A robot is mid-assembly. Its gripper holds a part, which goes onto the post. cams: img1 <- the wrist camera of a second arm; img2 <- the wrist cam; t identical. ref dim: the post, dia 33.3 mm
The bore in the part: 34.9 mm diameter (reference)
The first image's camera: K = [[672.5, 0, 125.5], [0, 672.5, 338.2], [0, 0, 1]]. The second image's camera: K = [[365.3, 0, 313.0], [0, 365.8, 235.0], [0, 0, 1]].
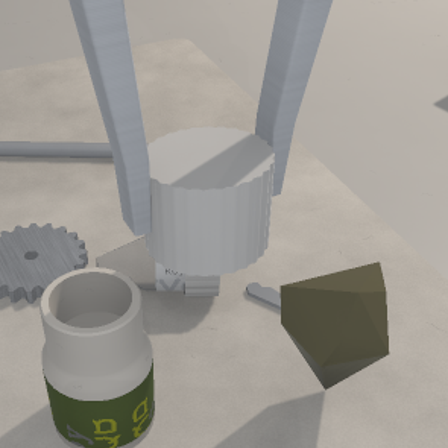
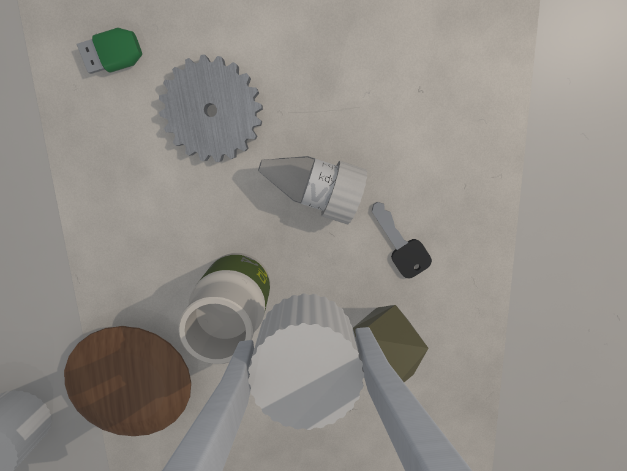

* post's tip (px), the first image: [90, 298]
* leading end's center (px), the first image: [206, 239]
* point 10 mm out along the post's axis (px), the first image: [87, 274]
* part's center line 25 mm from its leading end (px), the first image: [206, 169]
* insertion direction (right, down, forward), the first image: [0.05, 0.71, 0.70]
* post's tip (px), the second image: [215, 332]
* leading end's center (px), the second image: [306, 338]
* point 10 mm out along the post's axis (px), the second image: [209, 343]
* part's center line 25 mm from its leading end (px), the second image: [306, 370]
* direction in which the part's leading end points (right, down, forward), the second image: [-0.02, -0.18, 0.98]
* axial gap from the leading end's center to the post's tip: 11 mm
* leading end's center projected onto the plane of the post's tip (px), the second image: [306, 325]
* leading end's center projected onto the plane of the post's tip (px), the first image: [205, 266]
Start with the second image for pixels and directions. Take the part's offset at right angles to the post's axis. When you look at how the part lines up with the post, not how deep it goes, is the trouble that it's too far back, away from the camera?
No
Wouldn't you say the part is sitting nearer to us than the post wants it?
Yes
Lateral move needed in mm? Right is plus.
-39 mm
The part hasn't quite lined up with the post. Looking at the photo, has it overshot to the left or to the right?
It has overshot to the right.
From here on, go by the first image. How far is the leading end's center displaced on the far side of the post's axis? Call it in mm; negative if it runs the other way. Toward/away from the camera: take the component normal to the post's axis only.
14
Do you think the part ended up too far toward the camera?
No
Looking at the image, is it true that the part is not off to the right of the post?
No
